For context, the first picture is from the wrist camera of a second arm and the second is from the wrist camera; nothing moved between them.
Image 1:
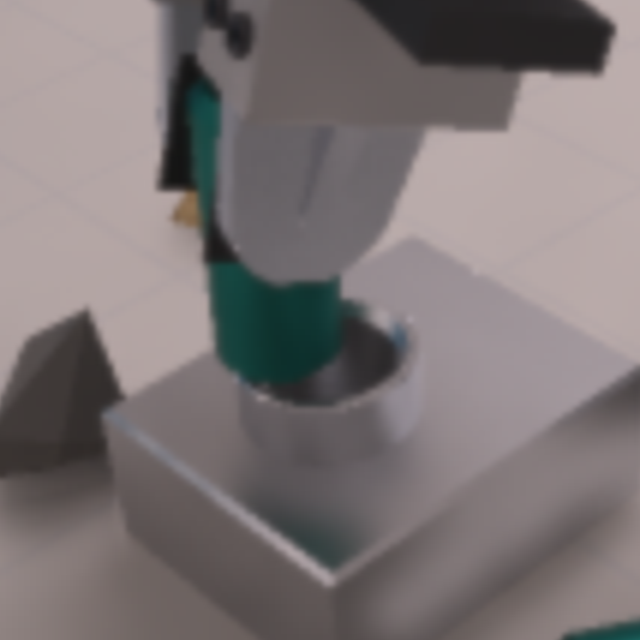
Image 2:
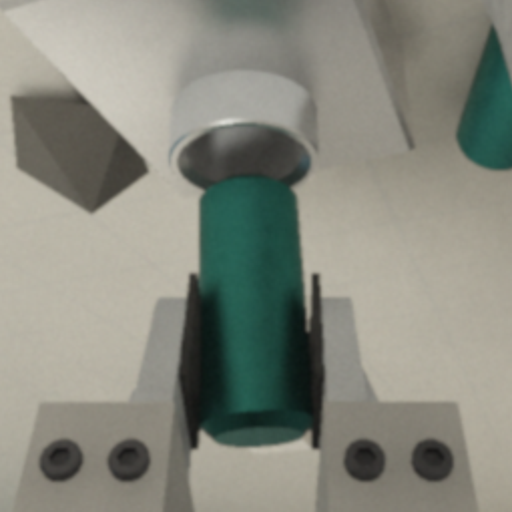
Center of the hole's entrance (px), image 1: (325, 348)
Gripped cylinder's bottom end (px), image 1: (279, 352)
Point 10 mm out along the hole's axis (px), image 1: (320, 289)
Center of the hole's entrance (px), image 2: (244, 164)
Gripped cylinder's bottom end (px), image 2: (247, 193)
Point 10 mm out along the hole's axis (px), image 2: (245, 216)
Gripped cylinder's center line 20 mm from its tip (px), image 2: (252, 298)
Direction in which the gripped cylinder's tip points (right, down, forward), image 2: [-0.06, -0.88, 0.48]
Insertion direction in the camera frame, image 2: [-0.03, -0.88, 0.47]
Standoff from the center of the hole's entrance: 2 mm
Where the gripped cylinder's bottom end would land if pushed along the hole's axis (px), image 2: (247, 184)
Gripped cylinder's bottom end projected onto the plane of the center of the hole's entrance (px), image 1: (281, 363)
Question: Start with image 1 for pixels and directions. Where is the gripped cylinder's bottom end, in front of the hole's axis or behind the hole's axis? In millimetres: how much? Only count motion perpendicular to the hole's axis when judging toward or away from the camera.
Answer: In front, 2 mm
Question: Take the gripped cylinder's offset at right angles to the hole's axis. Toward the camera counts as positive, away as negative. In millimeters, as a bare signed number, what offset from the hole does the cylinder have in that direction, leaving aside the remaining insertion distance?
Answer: 2
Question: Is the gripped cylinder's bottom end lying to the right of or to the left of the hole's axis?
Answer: Left
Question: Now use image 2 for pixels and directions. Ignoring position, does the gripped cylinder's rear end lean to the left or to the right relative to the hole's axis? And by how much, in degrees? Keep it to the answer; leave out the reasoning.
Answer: Right, 1.7 degrees
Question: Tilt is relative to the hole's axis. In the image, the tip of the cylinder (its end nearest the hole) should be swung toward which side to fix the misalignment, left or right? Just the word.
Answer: right
